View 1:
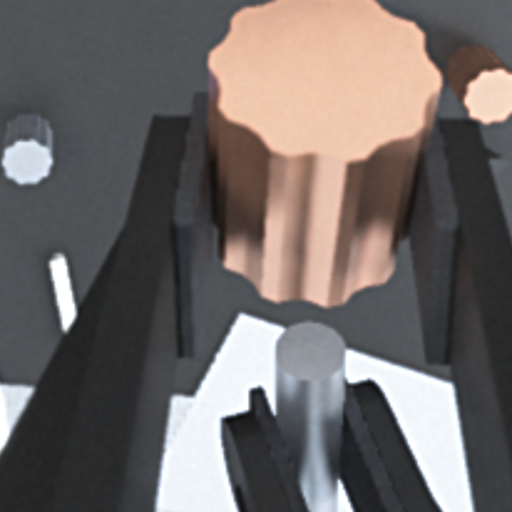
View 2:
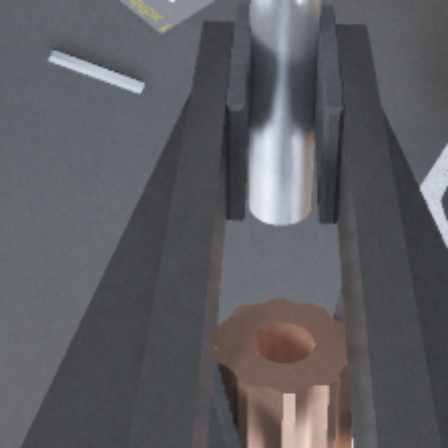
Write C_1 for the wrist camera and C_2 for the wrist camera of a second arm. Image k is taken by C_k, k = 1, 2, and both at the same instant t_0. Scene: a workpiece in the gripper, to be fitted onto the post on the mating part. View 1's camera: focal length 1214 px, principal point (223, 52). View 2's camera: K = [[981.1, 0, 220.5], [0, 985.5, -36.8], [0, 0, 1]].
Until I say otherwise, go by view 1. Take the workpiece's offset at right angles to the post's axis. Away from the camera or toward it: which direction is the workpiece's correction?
Away from the camera.
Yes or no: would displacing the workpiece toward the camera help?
No
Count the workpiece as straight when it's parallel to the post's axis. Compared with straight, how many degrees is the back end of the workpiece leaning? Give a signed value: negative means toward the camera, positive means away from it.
-8.7°
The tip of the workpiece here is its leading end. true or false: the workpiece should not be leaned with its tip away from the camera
true
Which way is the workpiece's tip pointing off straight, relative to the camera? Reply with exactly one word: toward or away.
away
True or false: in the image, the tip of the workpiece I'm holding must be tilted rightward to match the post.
True
